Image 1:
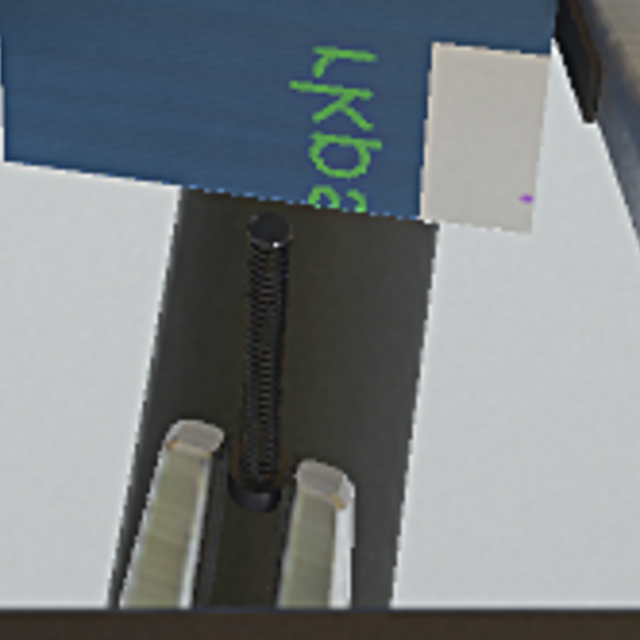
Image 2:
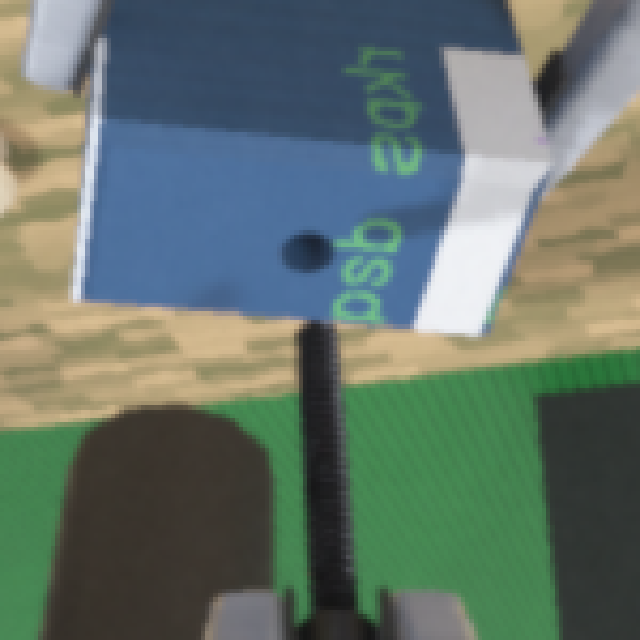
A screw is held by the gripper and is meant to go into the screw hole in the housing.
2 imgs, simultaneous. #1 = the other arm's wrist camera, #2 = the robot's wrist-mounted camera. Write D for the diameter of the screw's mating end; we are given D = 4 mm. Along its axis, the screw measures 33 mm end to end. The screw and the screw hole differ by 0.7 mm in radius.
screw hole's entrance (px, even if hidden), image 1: (278, 108)
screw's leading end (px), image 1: (269, 227)
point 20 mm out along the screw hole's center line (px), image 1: (271, 283)
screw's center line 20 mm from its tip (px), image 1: (262, 389)
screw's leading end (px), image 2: (316, 332)
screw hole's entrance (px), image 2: (307, 252)
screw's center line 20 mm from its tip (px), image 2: (328, 520)
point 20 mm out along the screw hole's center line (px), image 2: (321, 415)
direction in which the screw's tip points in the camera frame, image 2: [-0.02, -0.69, 0.72]
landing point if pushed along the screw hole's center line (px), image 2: (308, 240)
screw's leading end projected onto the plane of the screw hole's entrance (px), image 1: (273, 120)
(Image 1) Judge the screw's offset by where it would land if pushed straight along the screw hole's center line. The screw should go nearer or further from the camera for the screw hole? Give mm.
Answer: Further, 1.6 mm.
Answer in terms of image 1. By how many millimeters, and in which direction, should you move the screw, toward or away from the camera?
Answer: 1.6 mm away from the camera
